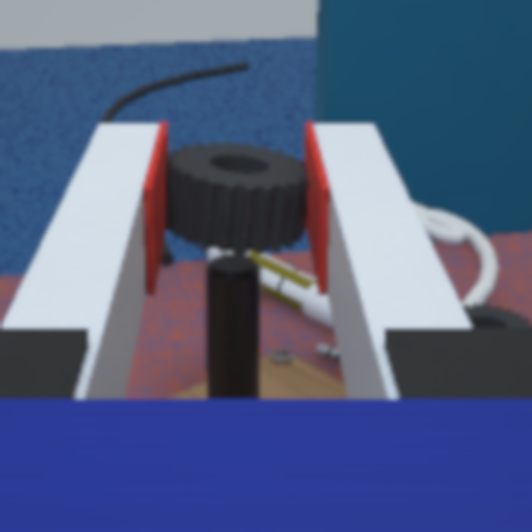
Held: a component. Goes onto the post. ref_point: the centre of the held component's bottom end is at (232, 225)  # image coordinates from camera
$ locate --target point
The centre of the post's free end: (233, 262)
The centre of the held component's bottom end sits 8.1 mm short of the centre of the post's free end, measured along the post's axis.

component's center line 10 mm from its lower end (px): (237, 179)
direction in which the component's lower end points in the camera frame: [-0.10, 0.95, 0.31]
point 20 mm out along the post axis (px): (232, 169)
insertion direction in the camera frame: [0.00, 0.95, 0.32]
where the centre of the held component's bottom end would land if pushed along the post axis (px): (233, 262)

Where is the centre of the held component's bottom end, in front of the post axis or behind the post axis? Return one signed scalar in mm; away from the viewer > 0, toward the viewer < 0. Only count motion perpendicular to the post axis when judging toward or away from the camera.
+0.1

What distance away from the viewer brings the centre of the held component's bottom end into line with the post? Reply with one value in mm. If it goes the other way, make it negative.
-0.1

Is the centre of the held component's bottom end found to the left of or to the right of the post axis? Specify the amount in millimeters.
0.0 mm

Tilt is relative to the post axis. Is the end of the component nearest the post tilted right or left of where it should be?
left

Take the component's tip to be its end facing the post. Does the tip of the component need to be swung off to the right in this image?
Yes.

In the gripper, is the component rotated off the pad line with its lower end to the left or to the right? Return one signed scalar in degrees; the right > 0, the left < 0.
-6
